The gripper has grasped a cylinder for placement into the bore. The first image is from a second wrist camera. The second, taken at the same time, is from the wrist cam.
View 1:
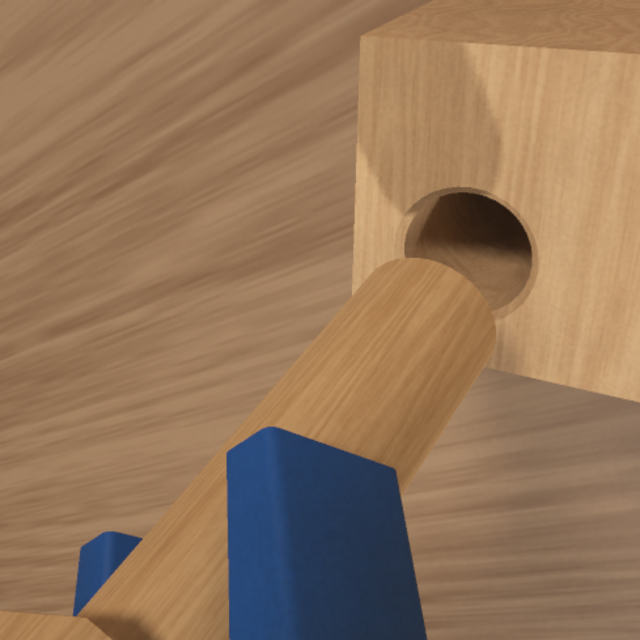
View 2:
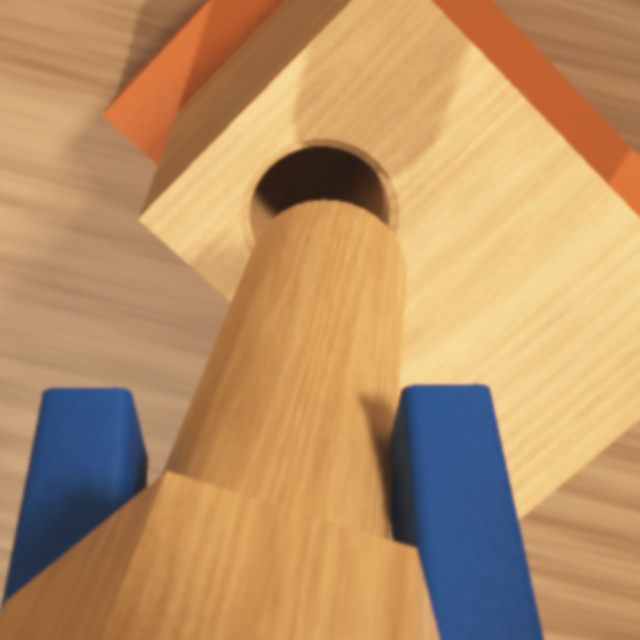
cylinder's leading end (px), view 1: (425, 320)
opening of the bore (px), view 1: (463, 258)
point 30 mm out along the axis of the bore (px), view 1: (396, 337)
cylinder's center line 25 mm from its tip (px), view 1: (349, 423)
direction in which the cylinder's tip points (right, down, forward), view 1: [0.54, -0.58, 0.61]
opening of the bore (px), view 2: (320, 217)
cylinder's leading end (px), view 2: (327, 274)
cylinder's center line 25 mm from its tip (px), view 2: (307, 363)
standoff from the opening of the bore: 0.0212 m
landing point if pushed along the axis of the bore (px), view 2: (319, 227)
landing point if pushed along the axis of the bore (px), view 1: (469, 266)
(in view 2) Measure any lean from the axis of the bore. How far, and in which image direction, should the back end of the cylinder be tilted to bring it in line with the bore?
9° to the right
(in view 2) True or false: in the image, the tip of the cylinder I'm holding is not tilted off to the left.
True
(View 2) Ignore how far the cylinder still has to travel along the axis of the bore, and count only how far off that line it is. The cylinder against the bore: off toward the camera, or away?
away
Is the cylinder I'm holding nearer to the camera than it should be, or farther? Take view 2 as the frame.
It's farther than it should be.
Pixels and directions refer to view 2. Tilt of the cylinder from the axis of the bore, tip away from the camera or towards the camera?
towards
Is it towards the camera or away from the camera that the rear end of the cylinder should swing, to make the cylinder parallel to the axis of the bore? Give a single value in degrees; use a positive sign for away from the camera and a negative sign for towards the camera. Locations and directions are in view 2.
-3
